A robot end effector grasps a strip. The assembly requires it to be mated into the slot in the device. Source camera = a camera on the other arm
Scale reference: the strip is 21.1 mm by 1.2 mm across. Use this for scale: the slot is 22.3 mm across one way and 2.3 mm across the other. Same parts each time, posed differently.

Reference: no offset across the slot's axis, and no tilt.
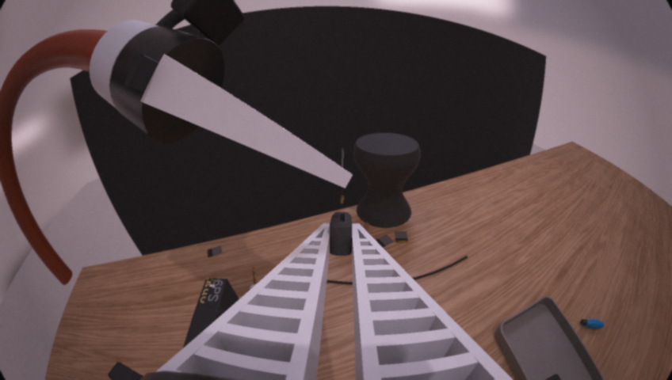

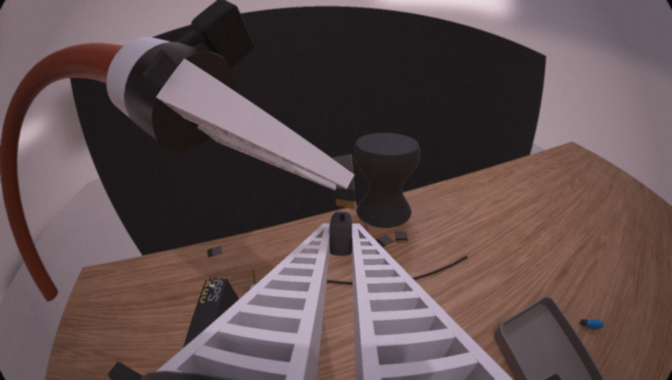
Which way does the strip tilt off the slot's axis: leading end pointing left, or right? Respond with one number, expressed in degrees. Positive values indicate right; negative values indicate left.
5.1
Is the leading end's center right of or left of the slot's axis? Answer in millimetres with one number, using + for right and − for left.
2
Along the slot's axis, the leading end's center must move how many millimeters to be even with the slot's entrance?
6 mm

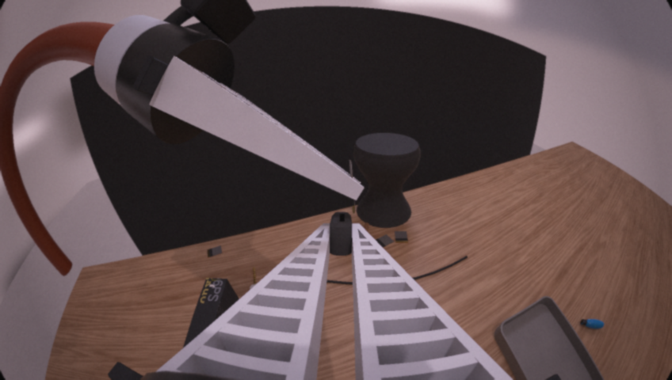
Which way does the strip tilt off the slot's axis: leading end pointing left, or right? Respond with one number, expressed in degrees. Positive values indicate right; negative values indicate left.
4.8
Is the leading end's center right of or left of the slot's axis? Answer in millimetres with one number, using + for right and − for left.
7
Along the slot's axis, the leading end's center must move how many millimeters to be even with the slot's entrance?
3 mm

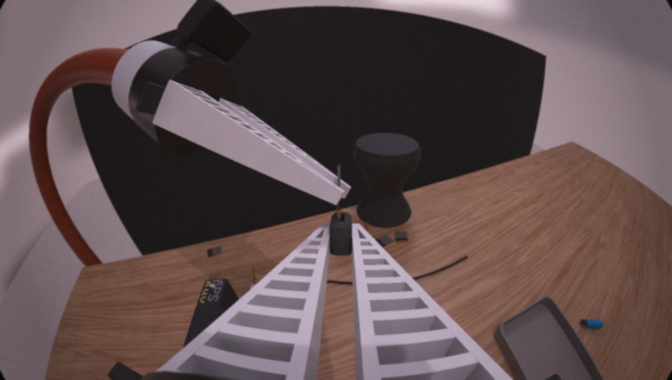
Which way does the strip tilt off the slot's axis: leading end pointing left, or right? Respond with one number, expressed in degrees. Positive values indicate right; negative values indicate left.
-0.2
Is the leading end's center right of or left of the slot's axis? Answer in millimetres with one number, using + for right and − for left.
-2
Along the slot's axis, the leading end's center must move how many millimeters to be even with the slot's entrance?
1 mm

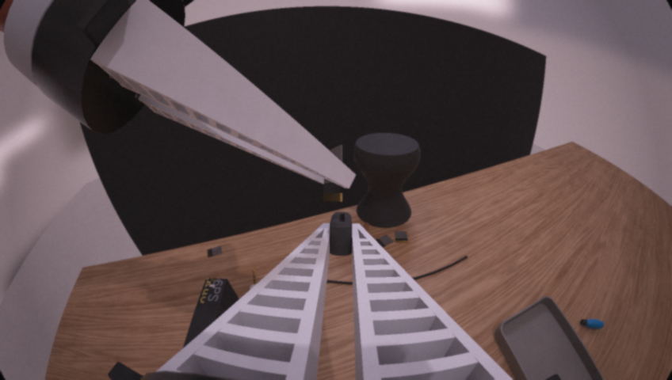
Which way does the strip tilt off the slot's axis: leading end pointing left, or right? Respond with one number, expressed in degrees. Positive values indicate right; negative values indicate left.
-0.2
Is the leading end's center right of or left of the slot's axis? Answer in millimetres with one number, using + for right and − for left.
-5
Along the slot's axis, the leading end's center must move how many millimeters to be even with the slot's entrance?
10 mm

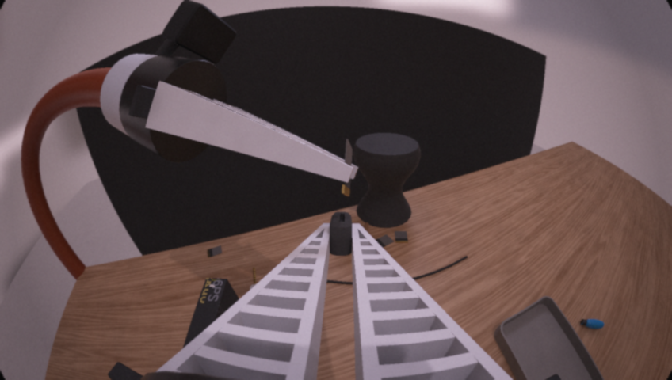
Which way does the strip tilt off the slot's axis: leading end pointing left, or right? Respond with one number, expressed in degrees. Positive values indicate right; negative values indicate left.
-3.9
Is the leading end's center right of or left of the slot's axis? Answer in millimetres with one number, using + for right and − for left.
2
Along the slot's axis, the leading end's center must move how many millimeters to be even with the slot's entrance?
13 mm

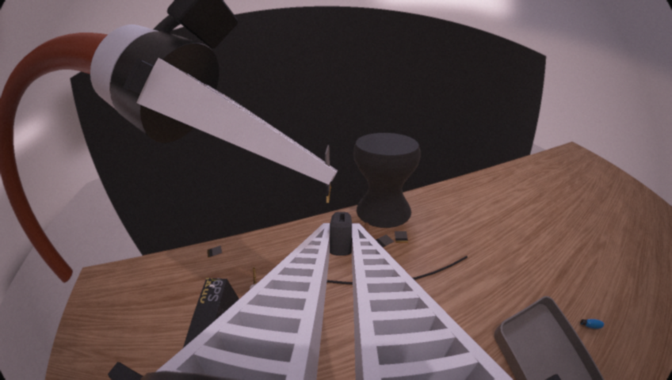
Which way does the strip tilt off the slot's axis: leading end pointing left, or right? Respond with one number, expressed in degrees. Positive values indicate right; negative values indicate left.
1.6
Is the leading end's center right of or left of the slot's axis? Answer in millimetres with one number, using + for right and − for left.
-8
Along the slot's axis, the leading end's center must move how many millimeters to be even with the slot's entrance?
11 mm

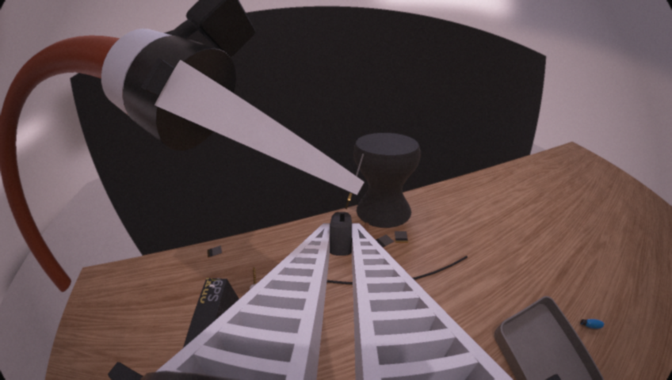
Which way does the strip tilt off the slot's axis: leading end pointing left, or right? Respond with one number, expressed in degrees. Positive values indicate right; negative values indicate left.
-16.5
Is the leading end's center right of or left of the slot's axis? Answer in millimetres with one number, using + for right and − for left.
3
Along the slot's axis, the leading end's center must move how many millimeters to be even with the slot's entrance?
7 mm
